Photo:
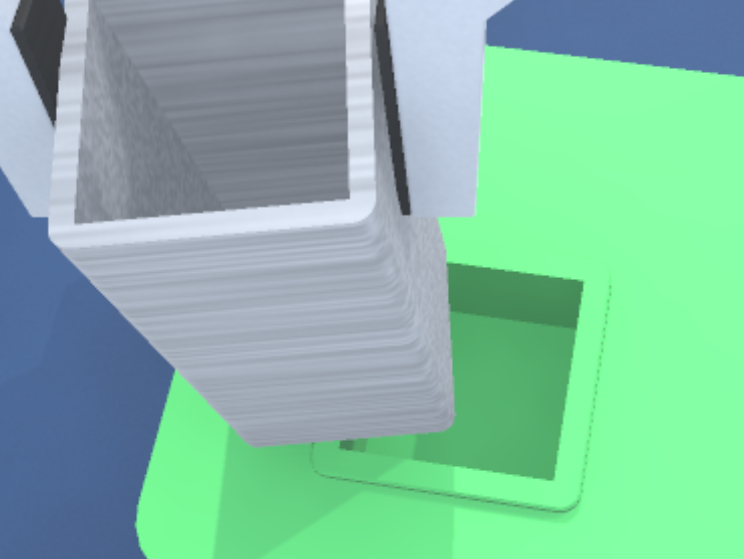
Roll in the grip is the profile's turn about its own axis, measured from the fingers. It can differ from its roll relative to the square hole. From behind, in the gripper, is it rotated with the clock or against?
against
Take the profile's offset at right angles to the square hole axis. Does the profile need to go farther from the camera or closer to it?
Closer to the camera, by 8.4 mm.
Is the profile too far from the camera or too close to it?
Too far from the camera, by 8.4 mm.
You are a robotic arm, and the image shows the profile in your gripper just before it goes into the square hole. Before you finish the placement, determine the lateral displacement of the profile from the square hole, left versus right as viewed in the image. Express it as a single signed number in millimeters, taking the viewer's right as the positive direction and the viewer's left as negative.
-15.1 mm
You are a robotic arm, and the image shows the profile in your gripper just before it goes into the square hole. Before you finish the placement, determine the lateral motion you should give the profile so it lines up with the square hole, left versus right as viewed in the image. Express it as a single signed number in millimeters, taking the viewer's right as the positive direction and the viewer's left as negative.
+15.1 mm
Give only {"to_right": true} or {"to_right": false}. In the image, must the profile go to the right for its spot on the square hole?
{"to_right": true}
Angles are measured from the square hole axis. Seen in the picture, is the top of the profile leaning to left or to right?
left
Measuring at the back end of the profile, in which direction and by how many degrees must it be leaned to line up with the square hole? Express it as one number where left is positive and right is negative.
-2°
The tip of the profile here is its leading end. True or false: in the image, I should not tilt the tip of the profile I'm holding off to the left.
False
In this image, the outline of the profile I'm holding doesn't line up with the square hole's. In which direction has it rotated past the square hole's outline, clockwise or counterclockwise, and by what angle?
Counterclockwise, 13°.
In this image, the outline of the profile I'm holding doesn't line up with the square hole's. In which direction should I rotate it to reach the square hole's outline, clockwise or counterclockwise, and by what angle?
Clockwise, 13°.
